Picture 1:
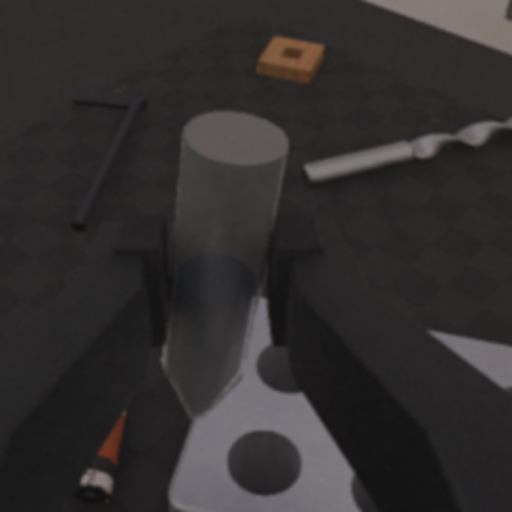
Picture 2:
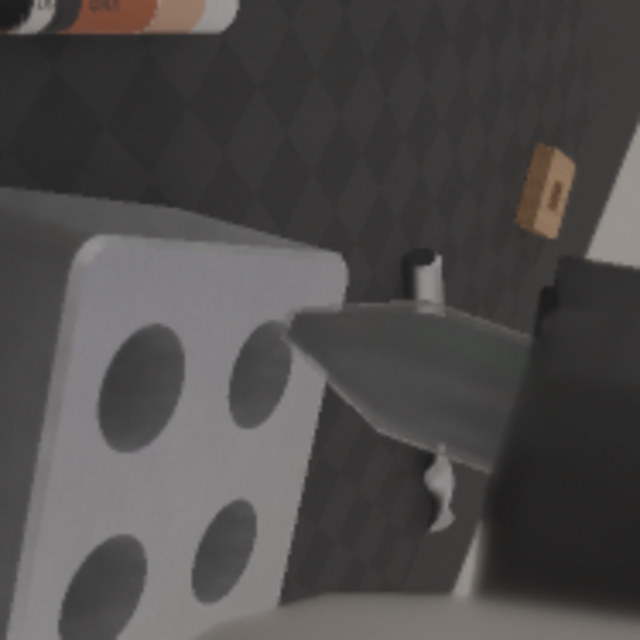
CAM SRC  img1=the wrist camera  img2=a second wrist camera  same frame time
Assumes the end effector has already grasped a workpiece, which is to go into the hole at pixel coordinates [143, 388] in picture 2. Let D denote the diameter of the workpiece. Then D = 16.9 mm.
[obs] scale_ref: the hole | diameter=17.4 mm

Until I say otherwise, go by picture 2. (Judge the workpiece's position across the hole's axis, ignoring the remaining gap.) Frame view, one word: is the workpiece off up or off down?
up
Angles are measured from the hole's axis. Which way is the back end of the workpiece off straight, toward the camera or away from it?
Away from the camera, by 8°.
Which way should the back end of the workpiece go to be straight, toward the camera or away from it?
Toward the camera, by 8°.
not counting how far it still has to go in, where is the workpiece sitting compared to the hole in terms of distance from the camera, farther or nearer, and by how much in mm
nearer, 7.5 mm
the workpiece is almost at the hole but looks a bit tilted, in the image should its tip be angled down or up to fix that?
its tip should be angled down.
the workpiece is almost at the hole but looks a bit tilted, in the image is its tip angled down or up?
its tip is angled up.
